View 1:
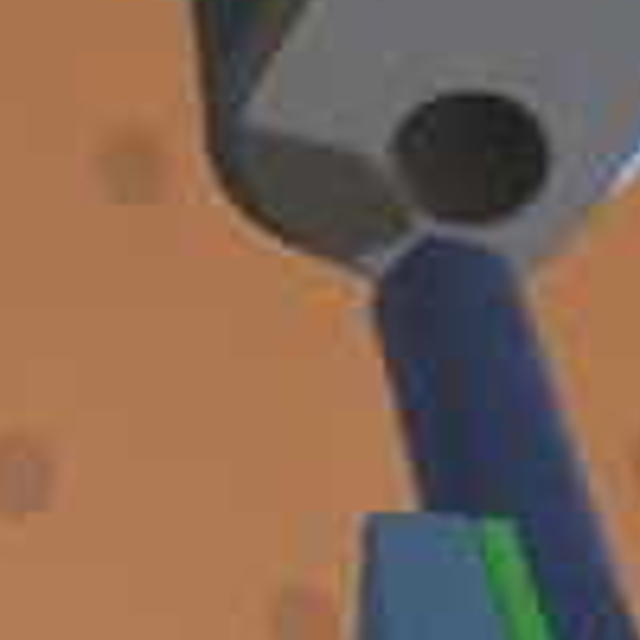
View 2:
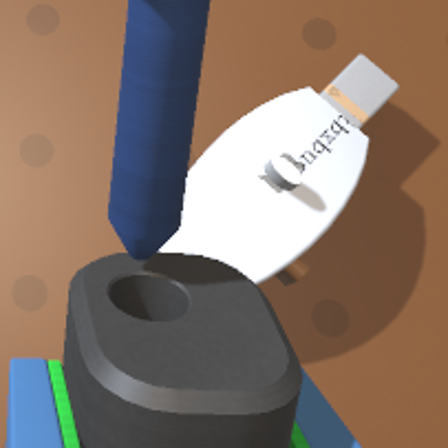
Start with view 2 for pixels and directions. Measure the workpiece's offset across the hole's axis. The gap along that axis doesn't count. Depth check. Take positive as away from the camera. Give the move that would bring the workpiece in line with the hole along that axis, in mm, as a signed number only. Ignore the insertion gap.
-4.5

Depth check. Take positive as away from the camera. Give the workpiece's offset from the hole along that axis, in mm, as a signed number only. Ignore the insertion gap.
+4.5

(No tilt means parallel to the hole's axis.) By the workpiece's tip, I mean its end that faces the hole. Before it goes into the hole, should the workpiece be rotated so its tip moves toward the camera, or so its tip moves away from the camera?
It should be rotated so its tip moves toward the camera.

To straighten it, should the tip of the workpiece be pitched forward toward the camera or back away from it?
The tip should be pitched forward toward the camera.

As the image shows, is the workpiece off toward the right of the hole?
No
